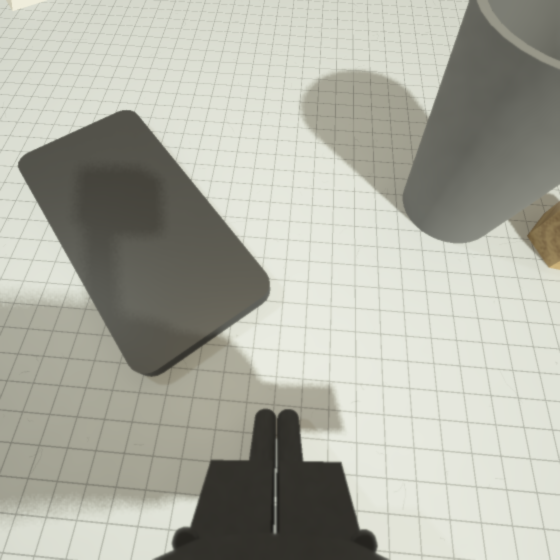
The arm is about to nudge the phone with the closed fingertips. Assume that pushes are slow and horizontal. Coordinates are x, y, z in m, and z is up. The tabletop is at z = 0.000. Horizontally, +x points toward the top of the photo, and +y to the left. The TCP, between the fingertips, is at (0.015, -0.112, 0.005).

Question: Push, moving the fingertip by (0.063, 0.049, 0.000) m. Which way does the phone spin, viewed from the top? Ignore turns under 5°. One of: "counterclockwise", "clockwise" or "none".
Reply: none
